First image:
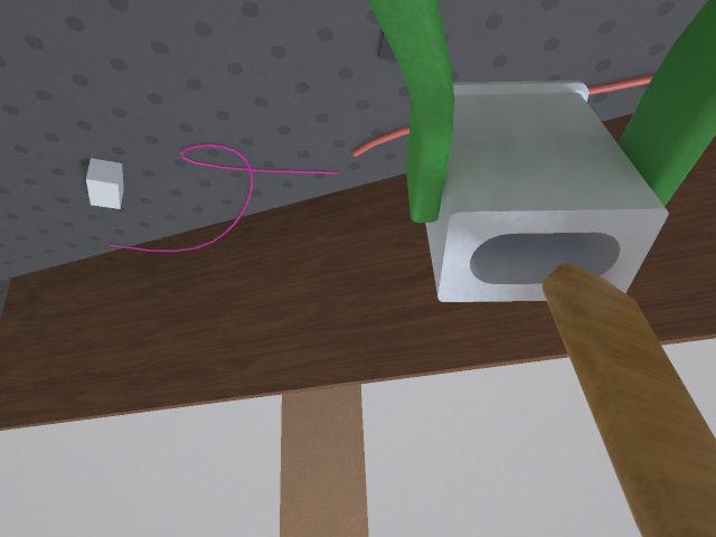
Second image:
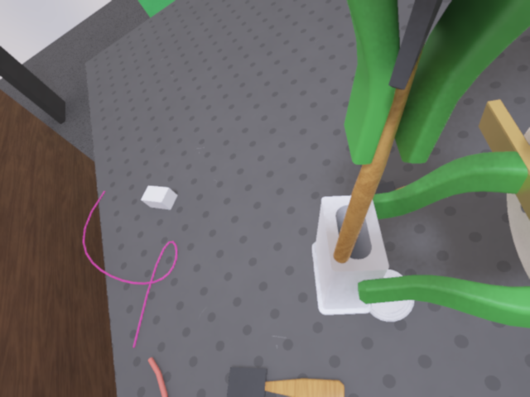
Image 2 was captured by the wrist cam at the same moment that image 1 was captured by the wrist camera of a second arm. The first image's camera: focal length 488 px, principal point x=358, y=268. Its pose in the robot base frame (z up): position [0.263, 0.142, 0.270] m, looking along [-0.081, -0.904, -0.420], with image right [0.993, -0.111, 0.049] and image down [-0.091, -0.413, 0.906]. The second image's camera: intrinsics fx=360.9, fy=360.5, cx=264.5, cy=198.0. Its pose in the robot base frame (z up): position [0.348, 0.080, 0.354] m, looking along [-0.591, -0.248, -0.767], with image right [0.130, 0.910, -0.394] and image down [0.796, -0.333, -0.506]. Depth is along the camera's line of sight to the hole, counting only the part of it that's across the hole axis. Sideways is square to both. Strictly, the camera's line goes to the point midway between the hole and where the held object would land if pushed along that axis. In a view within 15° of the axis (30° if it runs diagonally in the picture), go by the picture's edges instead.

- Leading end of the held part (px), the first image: x=581, y=278
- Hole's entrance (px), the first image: x=543, y=259
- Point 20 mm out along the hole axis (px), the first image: x=589, y=372
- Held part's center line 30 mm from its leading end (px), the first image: x=672, y=463
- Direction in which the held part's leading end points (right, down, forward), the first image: [0.00, -0.67, 0.74]
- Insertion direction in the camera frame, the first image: [-0.01, -0.70, 0.71]
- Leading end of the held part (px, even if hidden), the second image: x=345, y=247
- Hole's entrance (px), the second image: x=353, y=230
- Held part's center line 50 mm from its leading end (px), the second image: x=382, y=141
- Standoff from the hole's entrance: 0 mm
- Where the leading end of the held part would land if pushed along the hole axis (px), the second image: x=344, y=248
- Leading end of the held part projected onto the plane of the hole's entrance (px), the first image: x=580, y=276
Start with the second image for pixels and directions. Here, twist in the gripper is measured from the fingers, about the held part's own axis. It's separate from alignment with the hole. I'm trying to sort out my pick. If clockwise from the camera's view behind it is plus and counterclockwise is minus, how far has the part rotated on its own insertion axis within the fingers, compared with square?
28°
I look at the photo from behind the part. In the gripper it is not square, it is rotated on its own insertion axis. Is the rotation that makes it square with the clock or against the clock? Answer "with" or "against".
against
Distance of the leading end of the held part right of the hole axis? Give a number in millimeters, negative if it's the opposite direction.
-1
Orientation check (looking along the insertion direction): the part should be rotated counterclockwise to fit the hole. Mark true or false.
True
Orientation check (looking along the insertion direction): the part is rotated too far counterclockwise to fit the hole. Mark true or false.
False
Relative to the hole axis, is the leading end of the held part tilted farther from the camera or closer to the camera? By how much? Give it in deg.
Closer, 1°
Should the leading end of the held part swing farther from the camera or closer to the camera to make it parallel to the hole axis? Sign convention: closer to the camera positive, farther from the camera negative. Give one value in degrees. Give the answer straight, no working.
-1
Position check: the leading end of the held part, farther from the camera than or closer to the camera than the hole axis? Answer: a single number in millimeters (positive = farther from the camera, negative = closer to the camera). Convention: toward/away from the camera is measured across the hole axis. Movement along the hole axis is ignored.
-8
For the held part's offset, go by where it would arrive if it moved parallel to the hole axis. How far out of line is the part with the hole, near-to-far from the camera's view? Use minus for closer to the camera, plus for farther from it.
-8 mm
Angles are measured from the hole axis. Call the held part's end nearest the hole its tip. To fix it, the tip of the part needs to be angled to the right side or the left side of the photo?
It needs to be angled to the right side.
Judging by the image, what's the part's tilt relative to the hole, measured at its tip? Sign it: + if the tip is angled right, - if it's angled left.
-2°
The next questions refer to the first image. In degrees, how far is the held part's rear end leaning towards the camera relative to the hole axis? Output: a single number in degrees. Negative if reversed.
2
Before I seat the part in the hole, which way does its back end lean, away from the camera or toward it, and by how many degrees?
Toward the camera, by 2 degrees.
